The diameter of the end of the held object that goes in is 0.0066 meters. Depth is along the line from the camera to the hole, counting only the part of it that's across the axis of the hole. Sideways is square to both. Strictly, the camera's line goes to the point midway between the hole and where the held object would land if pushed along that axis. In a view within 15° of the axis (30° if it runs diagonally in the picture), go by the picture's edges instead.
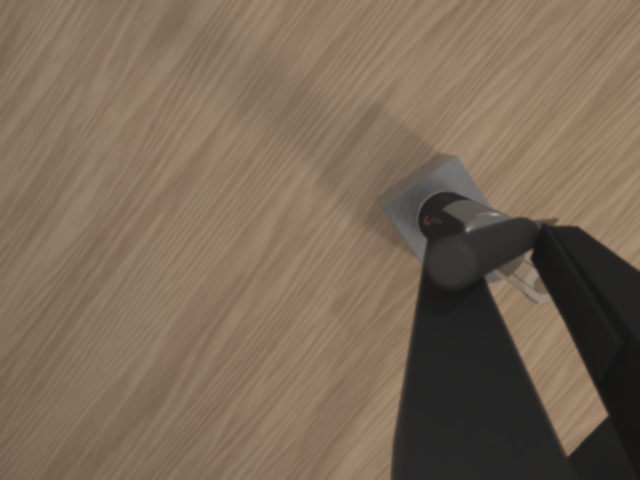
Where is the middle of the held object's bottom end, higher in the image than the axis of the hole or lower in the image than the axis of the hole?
higher
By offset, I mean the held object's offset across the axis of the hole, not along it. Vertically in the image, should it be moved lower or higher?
Lower
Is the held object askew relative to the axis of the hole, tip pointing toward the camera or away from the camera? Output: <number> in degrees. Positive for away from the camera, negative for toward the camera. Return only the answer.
33
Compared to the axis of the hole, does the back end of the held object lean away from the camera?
no
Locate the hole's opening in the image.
(544,284)
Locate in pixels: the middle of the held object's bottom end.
(556,219)
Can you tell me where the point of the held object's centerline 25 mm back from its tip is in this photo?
(540,226)
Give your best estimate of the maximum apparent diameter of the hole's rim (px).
22
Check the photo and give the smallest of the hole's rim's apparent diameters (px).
20
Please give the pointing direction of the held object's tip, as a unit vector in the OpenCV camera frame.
[0.57, -0.11, 0.81]
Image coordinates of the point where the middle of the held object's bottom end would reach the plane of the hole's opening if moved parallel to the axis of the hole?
(555,219)
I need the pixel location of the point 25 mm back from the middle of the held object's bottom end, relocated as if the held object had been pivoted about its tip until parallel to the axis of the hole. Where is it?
(598,234)
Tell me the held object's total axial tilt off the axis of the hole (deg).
35
